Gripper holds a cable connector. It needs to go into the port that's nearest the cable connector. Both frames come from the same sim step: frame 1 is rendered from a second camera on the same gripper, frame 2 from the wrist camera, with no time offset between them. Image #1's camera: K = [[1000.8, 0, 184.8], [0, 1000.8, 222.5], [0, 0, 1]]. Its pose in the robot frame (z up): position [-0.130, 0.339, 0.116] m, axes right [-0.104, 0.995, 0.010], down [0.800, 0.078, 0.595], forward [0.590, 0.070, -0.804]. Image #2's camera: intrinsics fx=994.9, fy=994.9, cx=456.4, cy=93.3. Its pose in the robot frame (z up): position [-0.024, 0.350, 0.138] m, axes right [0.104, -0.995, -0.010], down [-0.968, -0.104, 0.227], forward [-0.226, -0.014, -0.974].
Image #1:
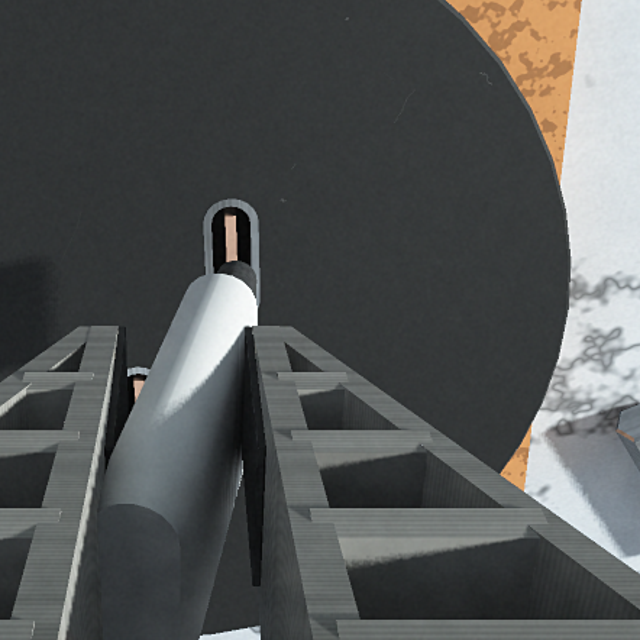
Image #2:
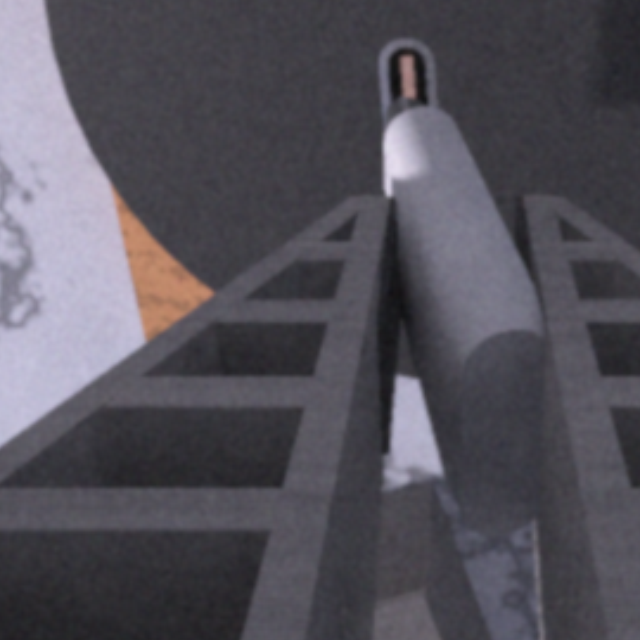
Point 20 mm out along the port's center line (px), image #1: (240, 349)
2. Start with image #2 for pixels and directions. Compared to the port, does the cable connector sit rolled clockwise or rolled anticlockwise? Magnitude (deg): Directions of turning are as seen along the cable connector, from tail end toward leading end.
3° clockwise
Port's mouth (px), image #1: (232, 262)
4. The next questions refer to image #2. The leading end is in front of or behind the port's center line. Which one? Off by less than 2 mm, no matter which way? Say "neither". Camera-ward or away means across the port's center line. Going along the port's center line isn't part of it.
neither
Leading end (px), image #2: (405, 156)
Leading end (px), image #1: (236, 319)
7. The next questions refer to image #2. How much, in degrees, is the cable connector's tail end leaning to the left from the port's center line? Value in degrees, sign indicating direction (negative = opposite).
-12
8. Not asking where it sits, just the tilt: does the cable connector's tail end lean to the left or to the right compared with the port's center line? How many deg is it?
12° right
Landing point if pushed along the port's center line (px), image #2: (410, 103)
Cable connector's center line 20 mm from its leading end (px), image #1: (199, 424)
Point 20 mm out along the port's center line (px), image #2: (401, 186)
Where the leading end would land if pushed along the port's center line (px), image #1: (231, 262)
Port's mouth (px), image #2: (409, 103)
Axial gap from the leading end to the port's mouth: 13.7 mm
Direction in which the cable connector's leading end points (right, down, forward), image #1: [0.21, -0.41, 0.89]
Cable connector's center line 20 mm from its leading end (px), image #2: (442, 258)
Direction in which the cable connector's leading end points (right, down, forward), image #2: [-0.21, -0.41, 0.88]
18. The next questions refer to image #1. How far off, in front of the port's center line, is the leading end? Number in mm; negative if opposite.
0.0
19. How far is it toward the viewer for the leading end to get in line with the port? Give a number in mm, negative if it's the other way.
0.0
